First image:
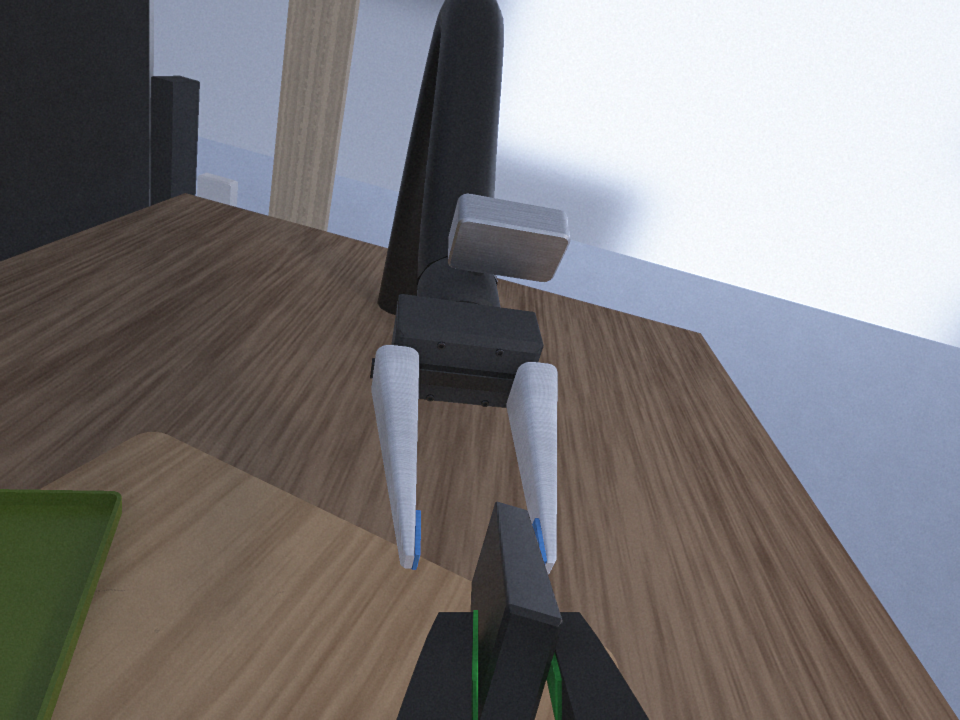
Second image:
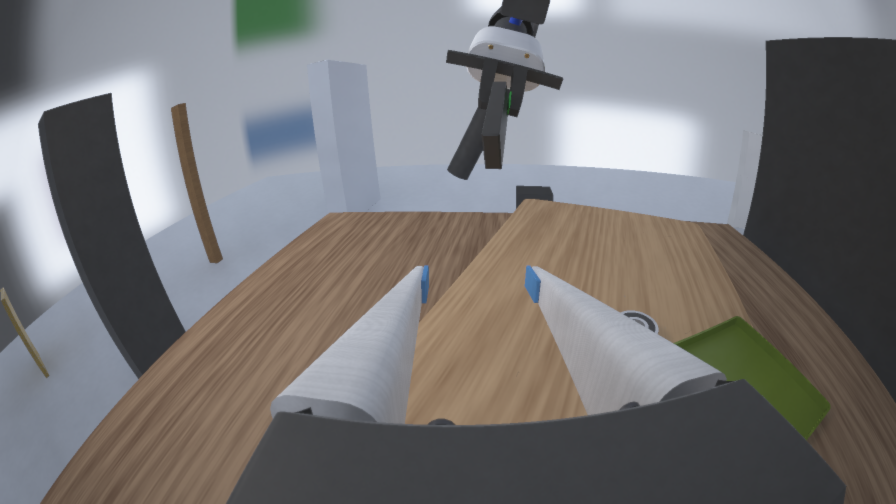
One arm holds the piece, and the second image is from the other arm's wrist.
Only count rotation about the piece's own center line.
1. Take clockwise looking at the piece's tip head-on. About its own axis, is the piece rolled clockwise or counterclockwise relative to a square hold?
Counterclockwise
